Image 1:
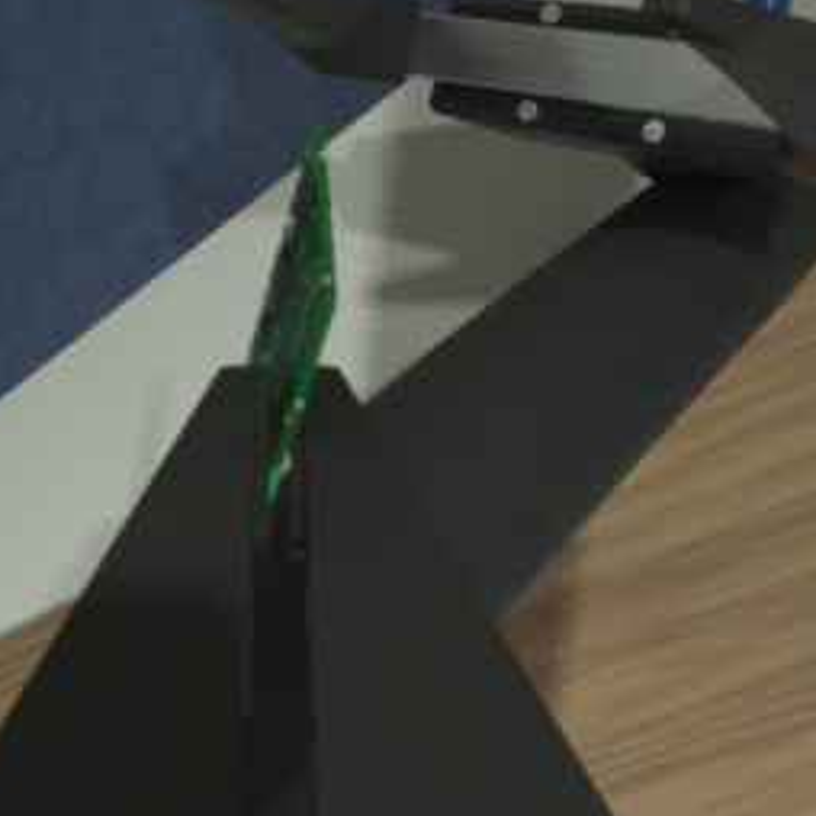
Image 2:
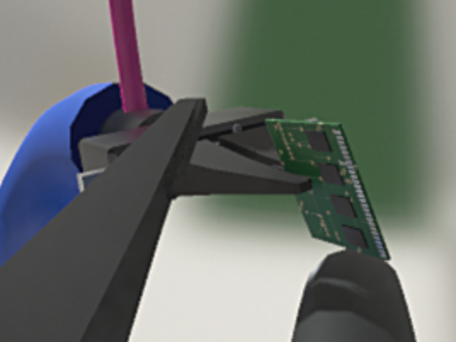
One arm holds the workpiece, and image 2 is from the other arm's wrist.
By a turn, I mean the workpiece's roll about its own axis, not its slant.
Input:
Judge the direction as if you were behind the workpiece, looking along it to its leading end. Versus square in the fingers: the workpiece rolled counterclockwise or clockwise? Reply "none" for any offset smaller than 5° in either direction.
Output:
Clockwise

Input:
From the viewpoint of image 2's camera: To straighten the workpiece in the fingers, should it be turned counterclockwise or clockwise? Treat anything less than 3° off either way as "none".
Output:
Clockwise

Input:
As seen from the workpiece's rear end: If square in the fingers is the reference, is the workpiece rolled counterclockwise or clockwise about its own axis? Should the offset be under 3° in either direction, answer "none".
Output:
Clockwise
